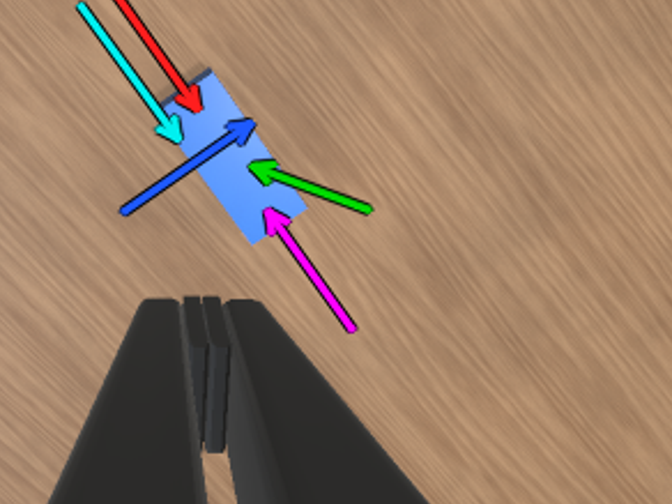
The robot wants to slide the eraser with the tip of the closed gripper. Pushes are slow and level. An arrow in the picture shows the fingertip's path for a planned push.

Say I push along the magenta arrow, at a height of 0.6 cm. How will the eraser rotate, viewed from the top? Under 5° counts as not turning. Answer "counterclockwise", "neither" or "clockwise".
neither
